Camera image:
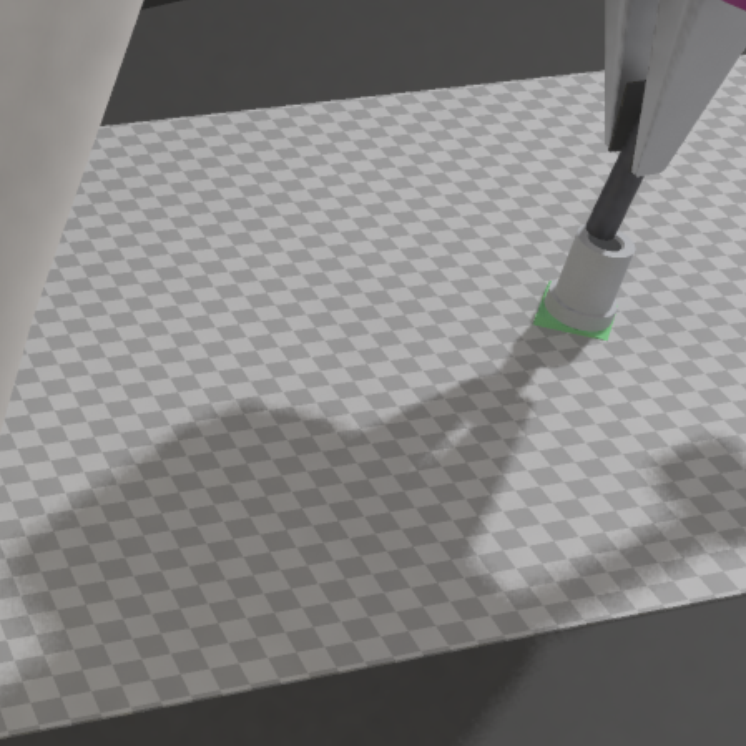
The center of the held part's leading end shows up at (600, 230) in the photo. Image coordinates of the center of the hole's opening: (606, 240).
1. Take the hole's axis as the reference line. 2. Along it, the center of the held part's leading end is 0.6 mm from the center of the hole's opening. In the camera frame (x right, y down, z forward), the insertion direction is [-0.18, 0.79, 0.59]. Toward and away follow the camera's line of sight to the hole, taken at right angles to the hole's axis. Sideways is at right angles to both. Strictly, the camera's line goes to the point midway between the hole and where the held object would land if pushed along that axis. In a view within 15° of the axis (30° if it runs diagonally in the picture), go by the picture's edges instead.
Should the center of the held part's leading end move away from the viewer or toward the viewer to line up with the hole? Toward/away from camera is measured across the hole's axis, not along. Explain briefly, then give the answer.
Tip at (600, 230), hole at (606, 240)
Gap along the axis ≈ 0.6 mm
Pushed straight in, it lands at (599, 232)
Its miss has a component of 5.6 px away from the viewer
Scale that way ≈ 1.43 px/mm
Offset = 5.6 / 1.43 = 3.9 mm
Answer: toward

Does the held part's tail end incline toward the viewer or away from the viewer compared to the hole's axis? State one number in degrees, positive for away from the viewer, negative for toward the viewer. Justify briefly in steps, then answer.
Tip at (600, 230)
20 mm back along its center line: (622, 184)
If it were straight, that would be at (619, 181)
The difference has a component of 1.8 px toward the viewer
At about 1.39 px/mm, that's 1.8 / 1.39 = 1.3 mm
Its tail end leans asin(1.3 / 20) = 4° that way, so its tip points away from the viewer
Answer: -4

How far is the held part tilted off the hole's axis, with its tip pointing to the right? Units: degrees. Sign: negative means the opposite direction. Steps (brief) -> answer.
Tip at (600, 230)
20 mm back along its center line: (622, 184)
If it were straight, that would be at (619, 181)
The difference has a component of 3.6 px to the right
At about 3.05 px/mm, that's 3.6 / 3.05 = 1.2 mm
Its tail end leans asin(1.2 / 20) = 3° that way, so its tip points to the left
Answer: -3
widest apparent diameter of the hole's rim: 33 px
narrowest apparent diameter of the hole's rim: 16 px
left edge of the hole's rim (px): (590, 234)
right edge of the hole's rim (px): (622, 246)
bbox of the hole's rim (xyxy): [590, 231, 622, 249]
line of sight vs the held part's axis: 57°
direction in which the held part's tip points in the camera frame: [-0.21, 0.73, 0.65]
